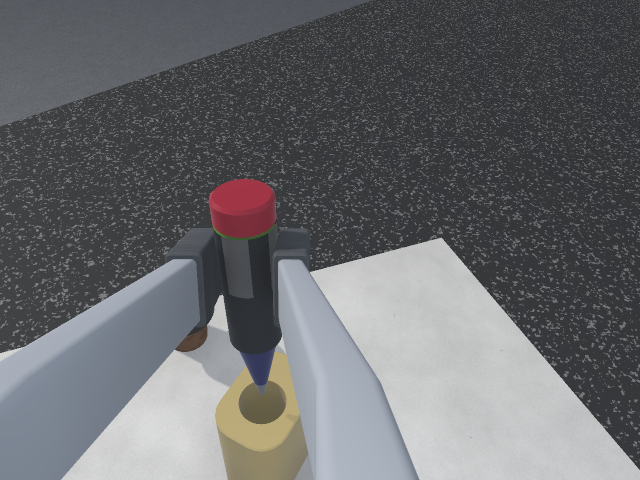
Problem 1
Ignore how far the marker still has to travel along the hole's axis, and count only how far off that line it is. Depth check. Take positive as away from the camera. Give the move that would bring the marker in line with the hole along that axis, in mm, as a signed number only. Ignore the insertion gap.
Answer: +1

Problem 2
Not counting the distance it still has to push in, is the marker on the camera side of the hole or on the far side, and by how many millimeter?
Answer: On the camera side, 1 mm.

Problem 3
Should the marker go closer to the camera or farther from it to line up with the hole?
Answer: Farther

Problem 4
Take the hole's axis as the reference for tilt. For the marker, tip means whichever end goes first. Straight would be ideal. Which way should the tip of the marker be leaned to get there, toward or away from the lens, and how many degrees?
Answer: Away from the lens, 6°

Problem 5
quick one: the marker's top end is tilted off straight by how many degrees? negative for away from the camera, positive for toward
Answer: -6°

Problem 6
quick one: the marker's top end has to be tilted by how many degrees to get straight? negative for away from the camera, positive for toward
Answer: +6°
